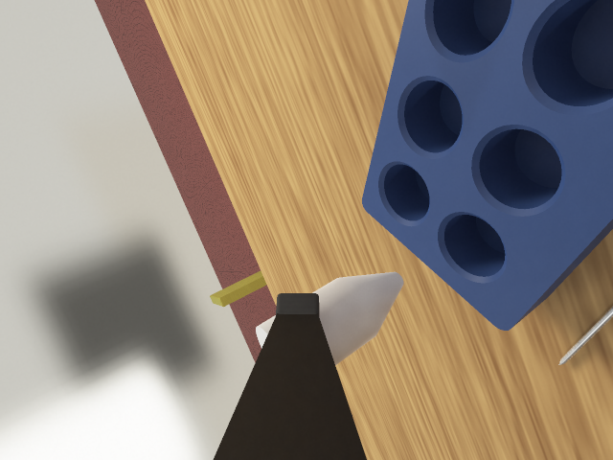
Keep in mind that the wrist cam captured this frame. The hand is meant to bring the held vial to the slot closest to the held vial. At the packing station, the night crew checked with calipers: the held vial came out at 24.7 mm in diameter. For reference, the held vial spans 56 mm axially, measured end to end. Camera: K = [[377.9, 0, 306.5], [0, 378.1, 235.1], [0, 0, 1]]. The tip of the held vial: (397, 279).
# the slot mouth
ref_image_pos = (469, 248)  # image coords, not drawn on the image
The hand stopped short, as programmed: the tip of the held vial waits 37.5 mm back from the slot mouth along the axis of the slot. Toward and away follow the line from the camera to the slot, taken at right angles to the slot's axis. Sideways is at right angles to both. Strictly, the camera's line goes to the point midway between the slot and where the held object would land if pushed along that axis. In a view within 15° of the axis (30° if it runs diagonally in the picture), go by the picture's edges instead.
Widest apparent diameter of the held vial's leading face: 16 px
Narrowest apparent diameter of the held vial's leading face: 9 px
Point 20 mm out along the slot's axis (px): (438, 267)
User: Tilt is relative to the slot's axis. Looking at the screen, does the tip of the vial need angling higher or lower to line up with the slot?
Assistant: Lower
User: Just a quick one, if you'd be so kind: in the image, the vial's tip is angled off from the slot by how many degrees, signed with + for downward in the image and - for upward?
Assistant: -2°
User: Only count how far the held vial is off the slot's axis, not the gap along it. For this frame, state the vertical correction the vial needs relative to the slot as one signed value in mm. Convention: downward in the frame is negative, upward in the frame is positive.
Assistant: -5 mm
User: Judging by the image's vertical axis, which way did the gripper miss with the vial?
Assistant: Up
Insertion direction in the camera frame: [0.81, -0.38, 0.44]
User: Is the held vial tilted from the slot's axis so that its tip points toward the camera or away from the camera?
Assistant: Toward
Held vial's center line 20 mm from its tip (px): (358, 304)
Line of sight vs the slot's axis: 45°
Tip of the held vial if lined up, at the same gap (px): (407, 287)
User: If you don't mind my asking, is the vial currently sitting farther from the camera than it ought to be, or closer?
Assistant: farther
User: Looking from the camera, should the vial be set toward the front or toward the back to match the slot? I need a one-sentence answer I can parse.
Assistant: It should be set toward the front.
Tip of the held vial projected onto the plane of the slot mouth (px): (459, 241)
